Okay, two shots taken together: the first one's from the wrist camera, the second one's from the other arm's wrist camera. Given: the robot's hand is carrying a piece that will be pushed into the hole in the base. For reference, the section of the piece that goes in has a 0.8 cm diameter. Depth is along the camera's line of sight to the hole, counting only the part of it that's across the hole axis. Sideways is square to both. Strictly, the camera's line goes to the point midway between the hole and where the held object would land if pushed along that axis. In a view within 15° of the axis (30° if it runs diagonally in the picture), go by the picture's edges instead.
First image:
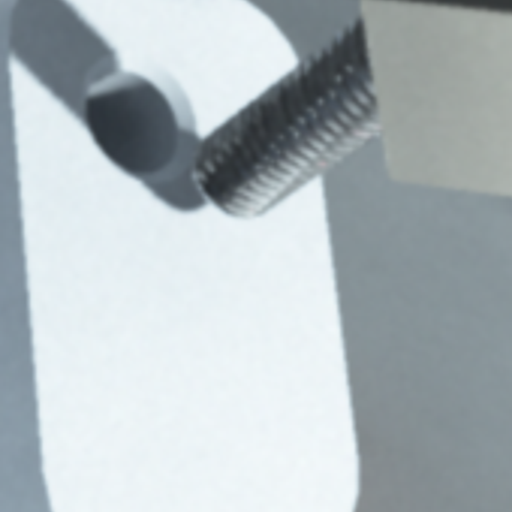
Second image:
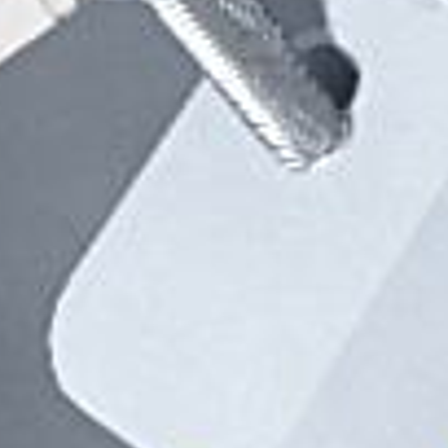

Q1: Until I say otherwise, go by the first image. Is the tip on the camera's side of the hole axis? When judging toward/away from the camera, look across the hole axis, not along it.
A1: No
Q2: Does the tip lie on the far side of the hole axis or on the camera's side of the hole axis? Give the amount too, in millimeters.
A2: 2.4 mm to the far side
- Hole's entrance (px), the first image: (141, 117)
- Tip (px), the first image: (231, 178)
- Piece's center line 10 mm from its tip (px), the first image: (305, 123)
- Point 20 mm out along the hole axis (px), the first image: (301, 27)
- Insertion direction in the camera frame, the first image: [-0.71, 0.25, 0.65]
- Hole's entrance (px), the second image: (313, 79)
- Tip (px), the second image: (309, 138)
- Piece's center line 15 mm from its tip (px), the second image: (244, 52)
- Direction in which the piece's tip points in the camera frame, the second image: [0.35, 0.60, 0.71]
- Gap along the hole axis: 3.4 mm
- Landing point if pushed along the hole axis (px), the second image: (324, 151)
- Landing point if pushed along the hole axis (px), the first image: (206, 190)
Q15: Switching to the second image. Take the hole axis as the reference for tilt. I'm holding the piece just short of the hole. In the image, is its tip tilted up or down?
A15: Down
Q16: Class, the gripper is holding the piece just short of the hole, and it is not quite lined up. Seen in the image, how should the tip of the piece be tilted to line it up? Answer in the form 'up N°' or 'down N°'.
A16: up 7°
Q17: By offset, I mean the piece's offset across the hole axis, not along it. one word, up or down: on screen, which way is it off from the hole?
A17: down
